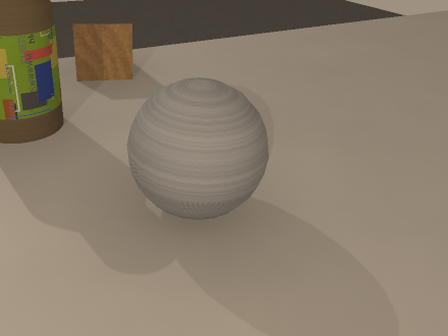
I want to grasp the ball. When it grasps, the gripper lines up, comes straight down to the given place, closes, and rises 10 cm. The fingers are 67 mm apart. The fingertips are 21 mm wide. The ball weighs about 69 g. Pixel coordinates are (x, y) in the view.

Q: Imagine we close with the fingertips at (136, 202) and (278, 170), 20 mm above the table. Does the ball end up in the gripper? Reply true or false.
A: true
